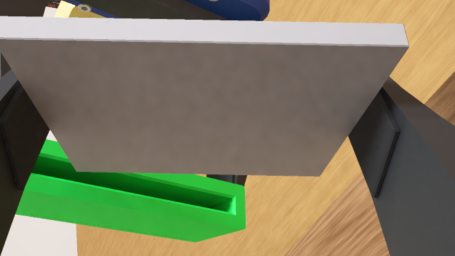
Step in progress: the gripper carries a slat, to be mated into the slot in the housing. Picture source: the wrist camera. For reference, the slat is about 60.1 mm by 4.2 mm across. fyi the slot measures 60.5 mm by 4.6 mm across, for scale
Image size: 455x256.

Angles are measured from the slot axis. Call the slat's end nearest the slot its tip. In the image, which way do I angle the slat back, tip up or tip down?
Tip up
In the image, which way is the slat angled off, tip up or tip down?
Tip down
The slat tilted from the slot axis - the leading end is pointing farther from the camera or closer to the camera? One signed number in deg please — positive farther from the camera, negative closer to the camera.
+28
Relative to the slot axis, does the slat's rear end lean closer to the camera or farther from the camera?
closer
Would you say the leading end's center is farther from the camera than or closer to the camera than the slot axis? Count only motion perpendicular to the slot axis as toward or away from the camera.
farther
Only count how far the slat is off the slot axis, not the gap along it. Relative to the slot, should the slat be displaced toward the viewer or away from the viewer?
Toward the viewer
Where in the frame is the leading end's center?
(198, 166)
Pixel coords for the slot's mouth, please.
(145, 186)
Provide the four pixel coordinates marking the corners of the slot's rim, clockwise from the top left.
(35, 154), (233, 197), (233, 212), (32, 172)
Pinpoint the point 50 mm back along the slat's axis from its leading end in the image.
(200, 53)
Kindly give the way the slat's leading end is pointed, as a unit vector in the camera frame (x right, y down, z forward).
[0.00, 0.50, 0.87]
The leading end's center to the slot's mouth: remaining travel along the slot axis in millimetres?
18.1 mm
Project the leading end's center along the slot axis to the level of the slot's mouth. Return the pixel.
(161, 183)
